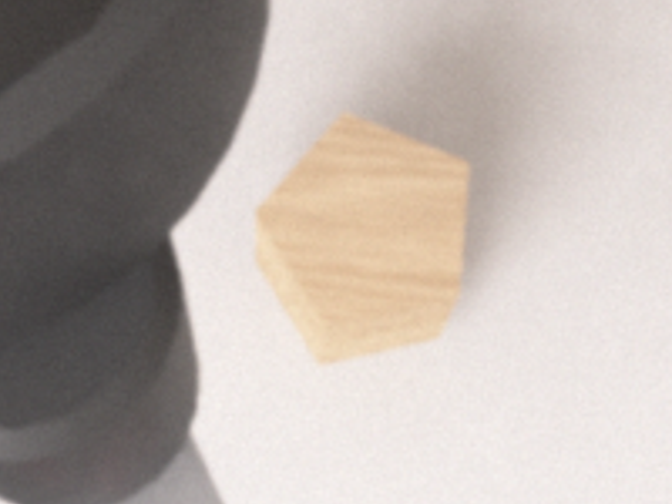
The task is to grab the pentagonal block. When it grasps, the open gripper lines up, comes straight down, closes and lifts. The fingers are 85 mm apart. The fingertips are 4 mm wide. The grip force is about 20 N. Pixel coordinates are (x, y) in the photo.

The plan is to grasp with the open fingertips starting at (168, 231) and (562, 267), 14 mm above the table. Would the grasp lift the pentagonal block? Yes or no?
Yes
